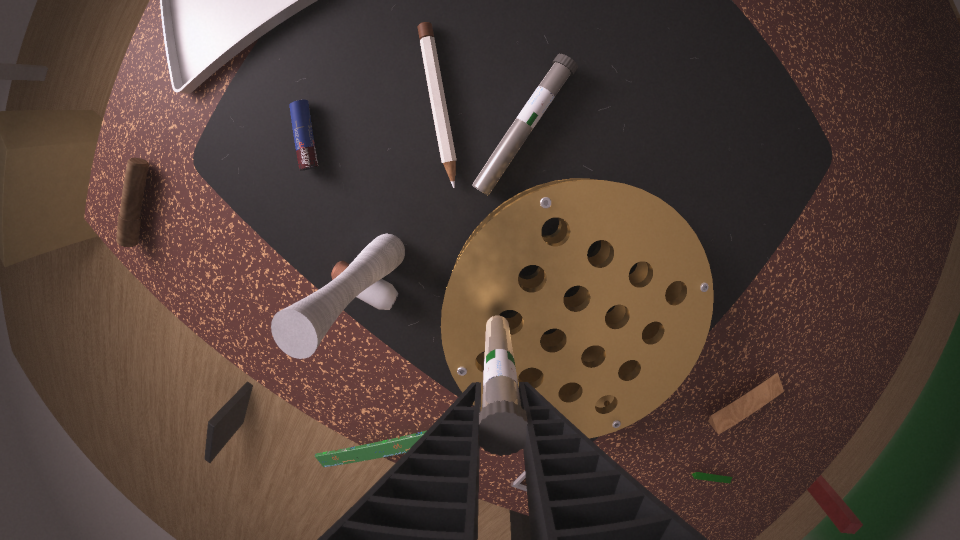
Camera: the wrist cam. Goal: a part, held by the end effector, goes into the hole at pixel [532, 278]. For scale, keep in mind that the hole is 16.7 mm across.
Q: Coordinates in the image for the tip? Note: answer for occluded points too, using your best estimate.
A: [497, 325]
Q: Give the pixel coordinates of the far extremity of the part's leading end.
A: [499, 335]
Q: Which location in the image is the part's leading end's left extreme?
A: [487, 327]
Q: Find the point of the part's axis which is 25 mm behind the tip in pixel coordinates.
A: [498, 340]
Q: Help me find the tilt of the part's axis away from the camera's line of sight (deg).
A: 18°
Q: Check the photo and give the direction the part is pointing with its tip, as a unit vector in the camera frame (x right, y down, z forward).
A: [0.01, -0.14, 0.99]
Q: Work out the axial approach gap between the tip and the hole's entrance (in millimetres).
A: 11 mm
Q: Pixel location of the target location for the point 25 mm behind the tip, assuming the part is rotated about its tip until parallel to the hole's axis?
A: [498, 346]
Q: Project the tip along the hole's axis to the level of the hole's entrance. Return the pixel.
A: [497, 318]
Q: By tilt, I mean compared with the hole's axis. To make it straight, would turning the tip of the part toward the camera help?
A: Yes
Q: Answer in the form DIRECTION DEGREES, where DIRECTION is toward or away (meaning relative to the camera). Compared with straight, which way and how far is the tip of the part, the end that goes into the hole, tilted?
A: away 7
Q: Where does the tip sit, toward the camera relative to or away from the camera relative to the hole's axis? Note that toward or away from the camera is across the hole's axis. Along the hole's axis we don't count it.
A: Away
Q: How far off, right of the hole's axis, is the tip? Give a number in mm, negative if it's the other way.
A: -25
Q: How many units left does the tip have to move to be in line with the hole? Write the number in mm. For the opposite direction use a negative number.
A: -25
